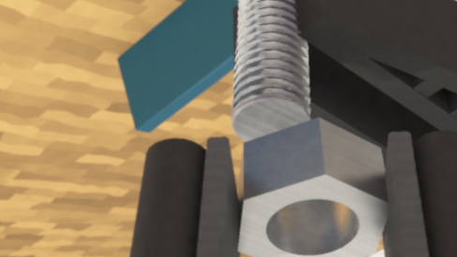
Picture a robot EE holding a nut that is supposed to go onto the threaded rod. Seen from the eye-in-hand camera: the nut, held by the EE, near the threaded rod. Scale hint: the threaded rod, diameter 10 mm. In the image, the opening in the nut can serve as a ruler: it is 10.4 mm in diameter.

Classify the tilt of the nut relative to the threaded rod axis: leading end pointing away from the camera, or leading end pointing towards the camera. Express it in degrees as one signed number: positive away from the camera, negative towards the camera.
4.3
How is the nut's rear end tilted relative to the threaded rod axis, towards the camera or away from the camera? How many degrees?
4.3° towards
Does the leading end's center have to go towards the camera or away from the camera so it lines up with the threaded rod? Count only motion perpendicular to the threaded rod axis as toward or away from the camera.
Towards
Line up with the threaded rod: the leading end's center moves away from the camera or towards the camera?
Towards
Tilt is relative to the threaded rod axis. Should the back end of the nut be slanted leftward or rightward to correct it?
It should be slanted leftward.
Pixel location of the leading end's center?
(307, 169)
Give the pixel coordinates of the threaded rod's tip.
(270, 125)
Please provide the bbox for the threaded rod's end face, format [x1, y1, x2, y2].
[231, 99, 310, 149]
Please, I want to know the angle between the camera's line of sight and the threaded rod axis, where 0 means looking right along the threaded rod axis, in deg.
50.7
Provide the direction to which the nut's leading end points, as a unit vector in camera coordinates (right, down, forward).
[-0.06, -0.67, 0.74]
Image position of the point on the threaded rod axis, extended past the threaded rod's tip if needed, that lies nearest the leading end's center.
(270, 159)
